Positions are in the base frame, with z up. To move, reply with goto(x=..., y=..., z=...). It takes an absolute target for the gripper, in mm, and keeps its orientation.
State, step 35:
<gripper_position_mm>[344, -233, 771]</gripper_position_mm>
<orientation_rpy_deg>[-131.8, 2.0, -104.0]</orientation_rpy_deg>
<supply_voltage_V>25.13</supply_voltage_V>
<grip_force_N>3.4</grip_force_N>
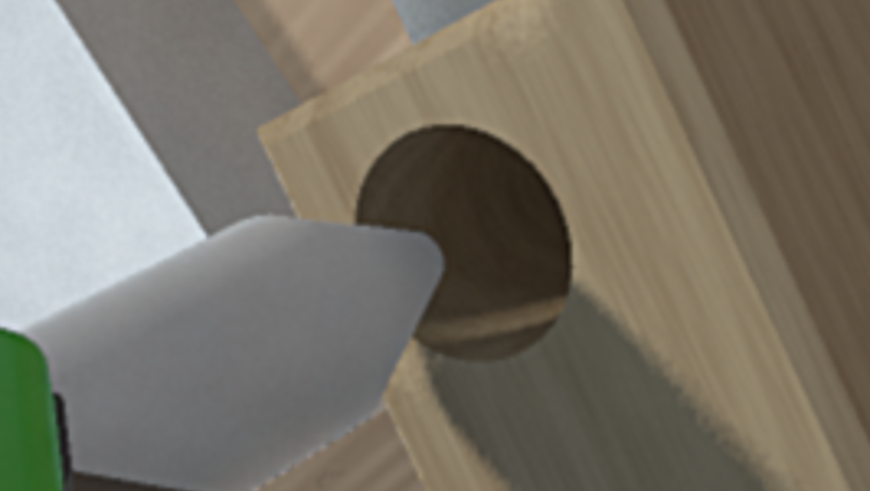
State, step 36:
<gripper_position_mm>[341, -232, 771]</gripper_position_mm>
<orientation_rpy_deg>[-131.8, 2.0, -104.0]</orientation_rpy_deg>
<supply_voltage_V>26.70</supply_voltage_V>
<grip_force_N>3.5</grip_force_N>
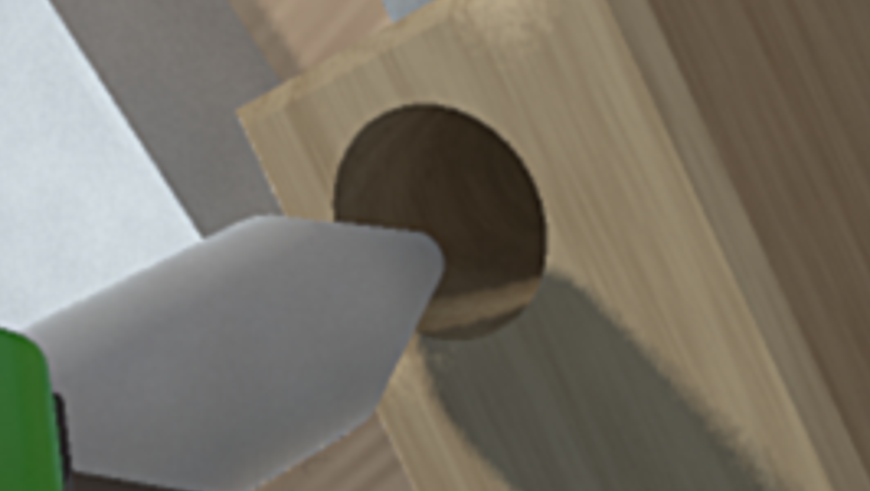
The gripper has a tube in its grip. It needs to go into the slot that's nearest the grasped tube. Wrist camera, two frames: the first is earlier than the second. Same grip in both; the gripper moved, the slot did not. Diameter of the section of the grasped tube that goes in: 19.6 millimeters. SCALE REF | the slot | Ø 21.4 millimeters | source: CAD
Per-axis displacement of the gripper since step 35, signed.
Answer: [-3, 1, 0]
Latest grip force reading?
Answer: 3.5 N
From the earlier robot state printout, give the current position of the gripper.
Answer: [341, -232, 771]
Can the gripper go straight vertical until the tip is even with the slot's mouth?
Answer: goto(x=341, y=-232, z=771)
